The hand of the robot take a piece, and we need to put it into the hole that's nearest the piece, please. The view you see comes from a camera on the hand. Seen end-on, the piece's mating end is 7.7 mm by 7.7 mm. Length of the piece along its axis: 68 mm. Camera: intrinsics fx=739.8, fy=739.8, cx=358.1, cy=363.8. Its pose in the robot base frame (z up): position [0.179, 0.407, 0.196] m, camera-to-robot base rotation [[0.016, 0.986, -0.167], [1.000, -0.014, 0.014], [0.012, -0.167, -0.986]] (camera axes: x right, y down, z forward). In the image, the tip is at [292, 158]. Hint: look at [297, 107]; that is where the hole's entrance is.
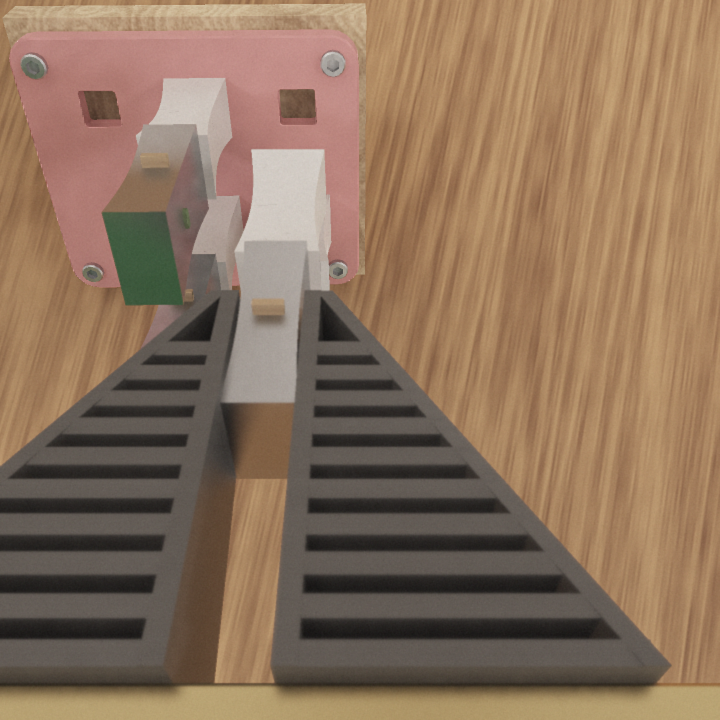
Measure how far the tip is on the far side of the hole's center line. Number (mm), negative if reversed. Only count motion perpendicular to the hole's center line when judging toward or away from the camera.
-0.1
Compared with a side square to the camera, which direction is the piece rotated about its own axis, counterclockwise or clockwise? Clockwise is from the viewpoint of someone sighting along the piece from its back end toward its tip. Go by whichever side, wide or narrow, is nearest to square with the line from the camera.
Counterclockwise
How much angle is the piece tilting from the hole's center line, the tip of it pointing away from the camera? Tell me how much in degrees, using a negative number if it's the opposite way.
-7
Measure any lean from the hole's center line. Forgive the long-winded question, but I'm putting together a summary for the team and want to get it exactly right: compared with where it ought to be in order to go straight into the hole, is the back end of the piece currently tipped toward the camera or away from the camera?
Away
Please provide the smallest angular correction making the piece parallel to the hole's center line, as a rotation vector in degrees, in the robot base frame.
[-1, -7, 1]
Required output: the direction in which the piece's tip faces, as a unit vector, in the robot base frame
[-0.85, 0.02, -0.53]
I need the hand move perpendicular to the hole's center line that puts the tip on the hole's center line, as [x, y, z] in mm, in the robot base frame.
[0.1, -0.2, -0.1]
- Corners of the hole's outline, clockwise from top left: [277, 89], [314, 89], [316, 125], [280, 125]
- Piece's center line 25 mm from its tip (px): [284, 239]
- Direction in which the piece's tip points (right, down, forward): [0.00, -0.75, 0.66]
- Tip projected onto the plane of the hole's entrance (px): [298, 107]
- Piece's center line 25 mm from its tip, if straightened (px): [285, 224]
